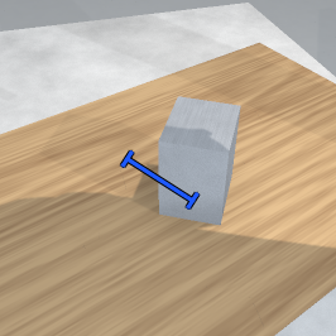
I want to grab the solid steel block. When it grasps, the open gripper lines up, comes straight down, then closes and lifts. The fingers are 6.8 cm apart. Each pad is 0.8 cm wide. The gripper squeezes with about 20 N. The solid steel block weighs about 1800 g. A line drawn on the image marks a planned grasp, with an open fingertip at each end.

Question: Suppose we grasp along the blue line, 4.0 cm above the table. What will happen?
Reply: It slips out as the fingers close.
